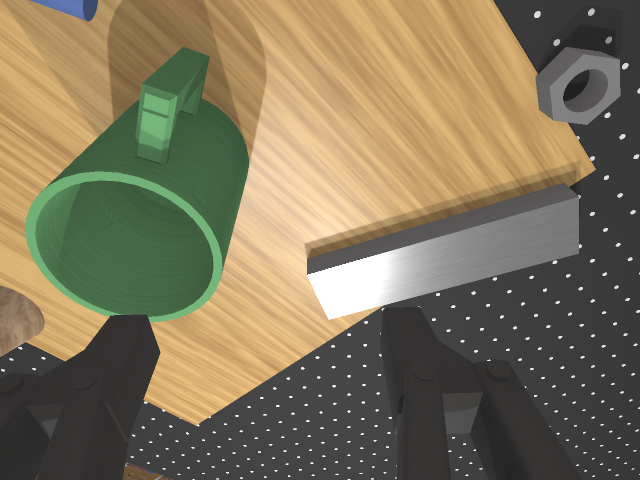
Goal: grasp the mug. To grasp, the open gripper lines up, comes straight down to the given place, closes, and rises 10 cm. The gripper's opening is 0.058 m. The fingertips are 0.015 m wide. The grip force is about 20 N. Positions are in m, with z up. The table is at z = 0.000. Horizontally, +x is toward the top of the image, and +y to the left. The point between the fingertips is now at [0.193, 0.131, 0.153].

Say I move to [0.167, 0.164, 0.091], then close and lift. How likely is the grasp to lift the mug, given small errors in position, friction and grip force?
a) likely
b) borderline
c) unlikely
b

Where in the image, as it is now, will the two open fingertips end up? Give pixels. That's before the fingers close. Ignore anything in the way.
[132, 263] and [275, 259]

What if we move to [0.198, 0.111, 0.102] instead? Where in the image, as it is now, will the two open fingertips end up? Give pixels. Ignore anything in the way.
[251, 212] and [419, 208]

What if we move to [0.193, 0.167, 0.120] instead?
[70, 256] and [253, 251]
